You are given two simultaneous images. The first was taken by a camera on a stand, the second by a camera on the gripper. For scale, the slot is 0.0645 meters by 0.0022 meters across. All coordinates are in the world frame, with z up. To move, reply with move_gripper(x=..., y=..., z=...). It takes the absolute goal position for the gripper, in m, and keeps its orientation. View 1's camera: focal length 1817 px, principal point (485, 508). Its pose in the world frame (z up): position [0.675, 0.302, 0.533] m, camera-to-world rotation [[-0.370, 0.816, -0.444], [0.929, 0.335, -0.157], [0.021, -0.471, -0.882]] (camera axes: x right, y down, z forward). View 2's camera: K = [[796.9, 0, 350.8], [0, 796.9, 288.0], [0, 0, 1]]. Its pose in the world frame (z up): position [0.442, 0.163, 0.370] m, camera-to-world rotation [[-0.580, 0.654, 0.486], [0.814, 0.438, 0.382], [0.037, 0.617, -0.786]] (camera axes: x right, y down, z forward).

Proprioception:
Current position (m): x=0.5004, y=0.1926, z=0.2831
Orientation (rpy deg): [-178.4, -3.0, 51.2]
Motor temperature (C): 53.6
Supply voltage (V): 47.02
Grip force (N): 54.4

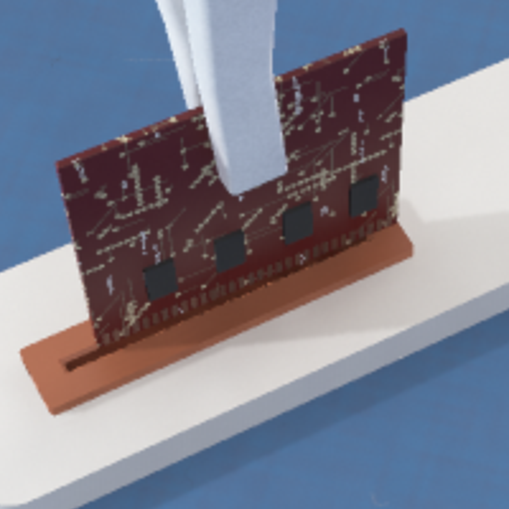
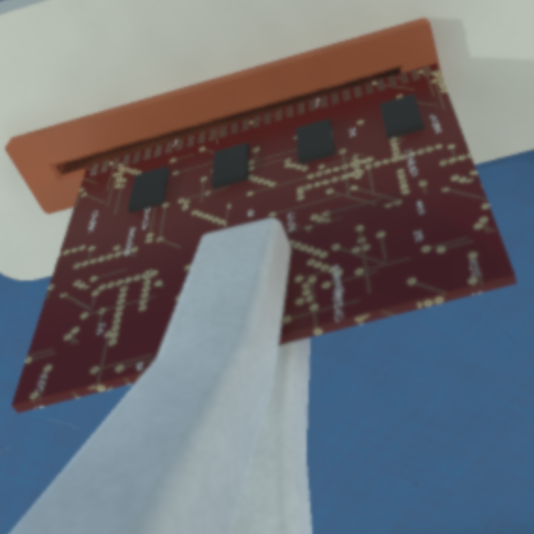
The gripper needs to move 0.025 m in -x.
move_gripper(x=0.4754, y=0.1926, z=0.2831)
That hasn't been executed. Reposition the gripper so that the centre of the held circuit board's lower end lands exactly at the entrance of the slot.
move_gripper(x=0.5053, y=0.1885, z=0.2820)
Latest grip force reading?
54.4 N
